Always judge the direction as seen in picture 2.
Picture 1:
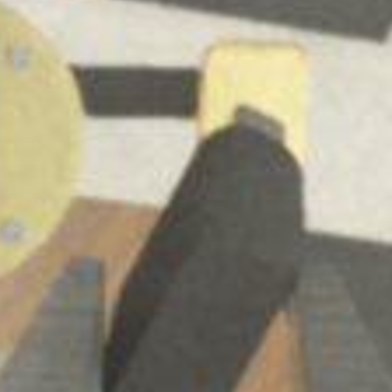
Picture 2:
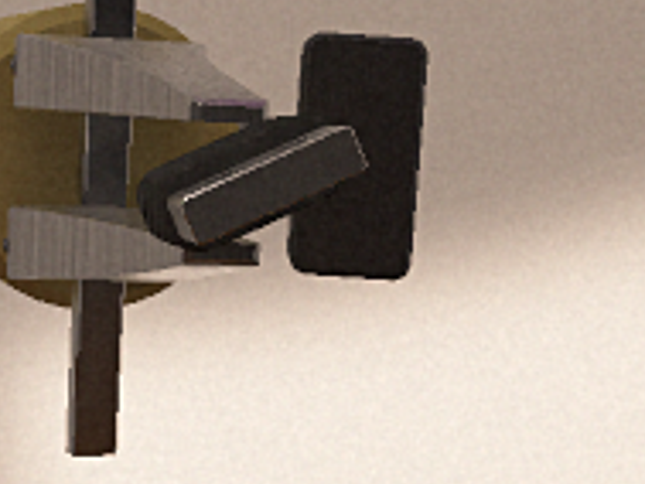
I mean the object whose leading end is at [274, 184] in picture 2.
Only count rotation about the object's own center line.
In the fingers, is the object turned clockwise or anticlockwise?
Anticlockwise
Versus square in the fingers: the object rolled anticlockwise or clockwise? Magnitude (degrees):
Anticlockwise, 26°
